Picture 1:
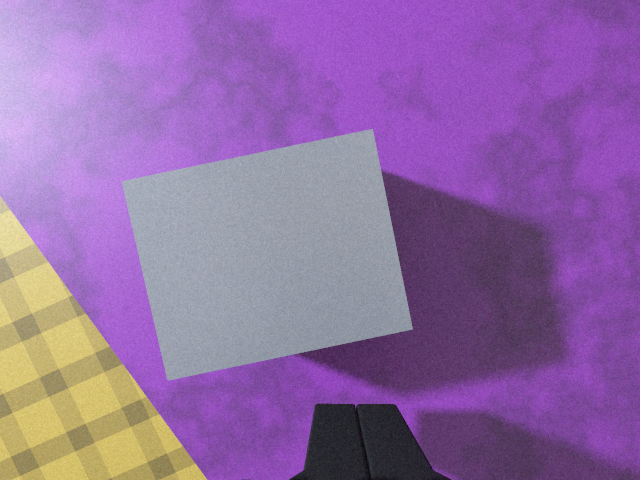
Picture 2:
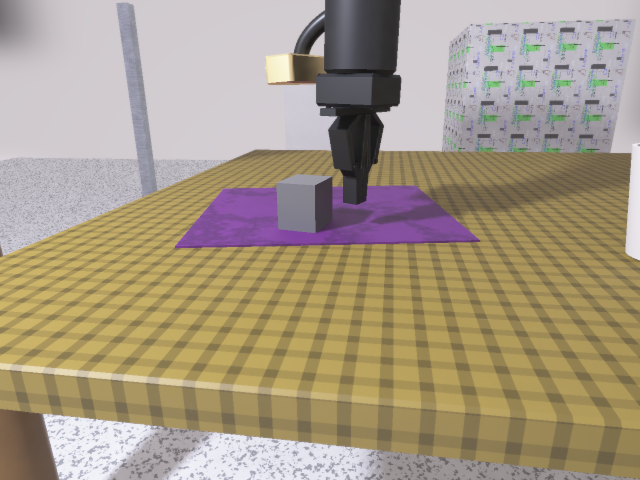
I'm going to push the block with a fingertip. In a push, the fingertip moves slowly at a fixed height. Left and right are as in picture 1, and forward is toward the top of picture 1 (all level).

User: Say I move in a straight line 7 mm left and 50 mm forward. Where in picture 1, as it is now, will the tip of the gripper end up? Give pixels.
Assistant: [326, 221]

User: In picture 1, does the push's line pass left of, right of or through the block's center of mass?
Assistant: Right of it

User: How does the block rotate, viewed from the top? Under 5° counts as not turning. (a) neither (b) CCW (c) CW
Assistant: b
